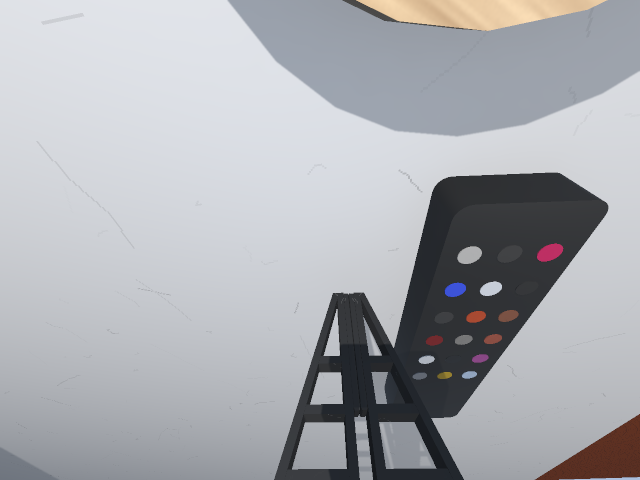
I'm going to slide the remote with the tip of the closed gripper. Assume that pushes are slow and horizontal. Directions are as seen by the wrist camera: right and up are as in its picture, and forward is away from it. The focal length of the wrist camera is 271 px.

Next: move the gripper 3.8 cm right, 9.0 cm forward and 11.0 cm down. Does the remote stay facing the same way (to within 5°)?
Yes

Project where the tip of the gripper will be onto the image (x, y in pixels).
[386, 422]
